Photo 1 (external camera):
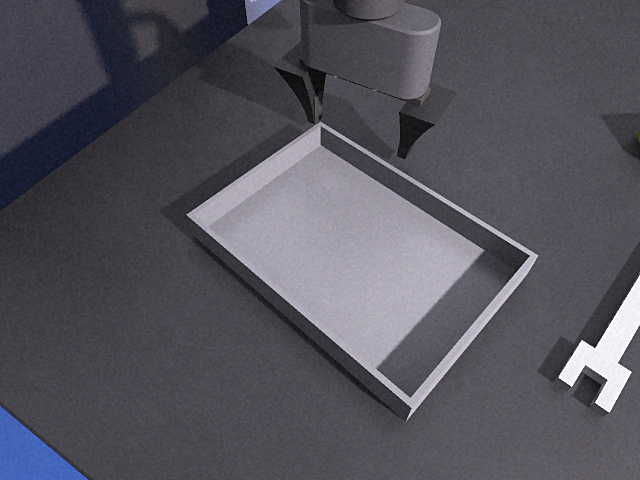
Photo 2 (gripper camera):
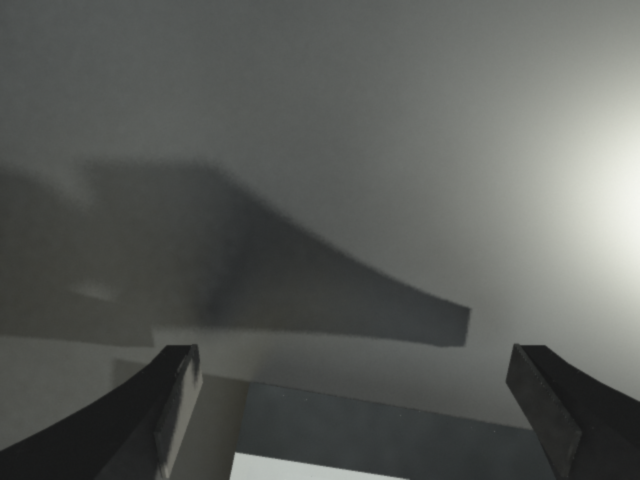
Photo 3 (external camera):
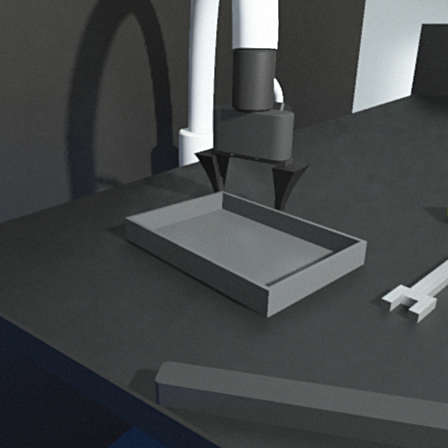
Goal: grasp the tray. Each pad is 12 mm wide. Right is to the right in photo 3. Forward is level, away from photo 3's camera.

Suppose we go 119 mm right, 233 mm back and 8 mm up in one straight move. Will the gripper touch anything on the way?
Yes
